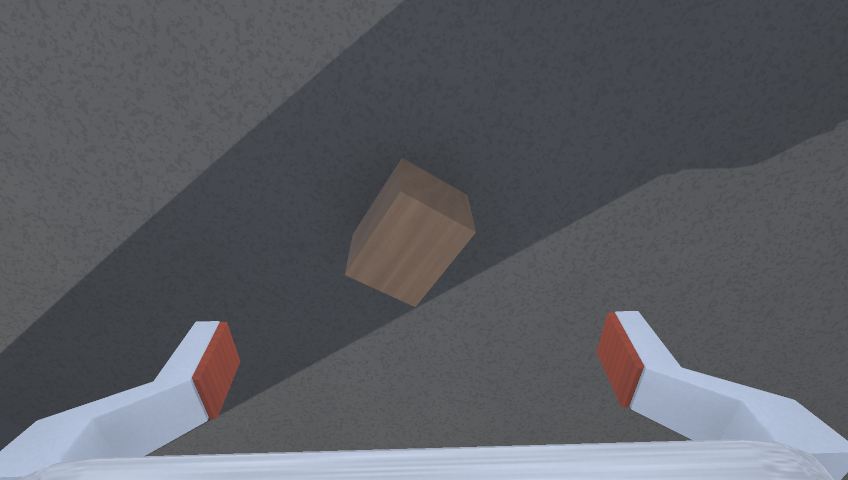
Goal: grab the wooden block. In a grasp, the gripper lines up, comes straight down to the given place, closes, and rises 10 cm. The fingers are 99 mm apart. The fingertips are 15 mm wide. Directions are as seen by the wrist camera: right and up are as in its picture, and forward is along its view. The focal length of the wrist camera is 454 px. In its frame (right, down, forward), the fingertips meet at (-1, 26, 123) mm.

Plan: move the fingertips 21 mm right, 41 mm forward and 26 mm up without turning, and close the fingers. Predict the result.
It's held firmly, and lifts cleanly.

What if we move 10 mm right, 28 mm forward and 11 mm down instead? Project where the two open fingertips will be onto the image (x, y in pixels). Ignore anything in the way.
(299, 356) and (596, 348)

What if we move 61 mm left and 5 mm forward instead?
(23, 337) and (377, 328)
